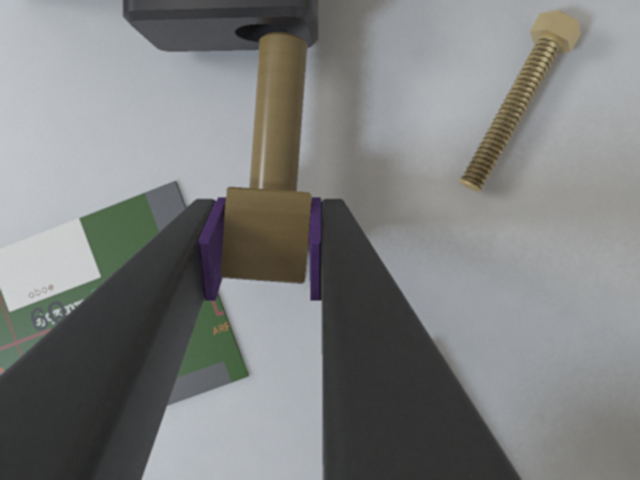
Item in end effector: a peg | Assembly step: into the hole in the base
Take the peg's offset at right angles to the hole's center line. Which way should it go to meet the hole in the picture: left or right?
Left
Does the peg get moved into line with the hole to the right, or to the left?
left
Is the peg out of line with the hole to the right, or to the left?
right
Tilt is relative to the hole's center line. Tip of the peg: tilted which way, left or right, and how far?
4° to the right
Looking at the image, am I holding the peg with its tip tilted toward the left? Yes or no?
No
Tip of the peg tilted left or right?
Right
